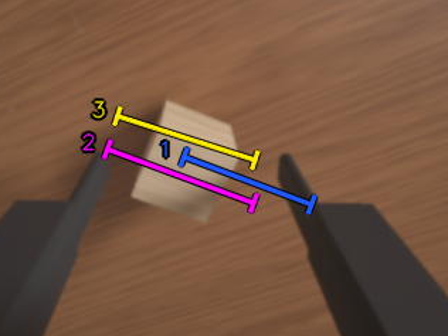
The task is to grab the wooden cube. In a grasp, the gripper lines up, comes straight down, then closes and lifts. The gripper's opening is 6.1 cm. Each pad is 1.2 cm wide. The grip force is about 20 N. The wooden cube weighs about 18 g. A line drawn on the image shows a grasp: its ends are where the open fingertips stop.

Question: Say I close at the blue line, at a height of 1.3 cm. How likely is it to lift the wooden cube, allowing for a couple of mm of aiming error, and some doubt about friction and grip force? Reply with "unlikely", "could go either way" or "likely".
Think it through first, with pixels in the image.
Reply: Open fingertips: [184, 156] and [311, 204]
Way in: a finger hits the wooden cube at [180, 164].
Answer: unlikely
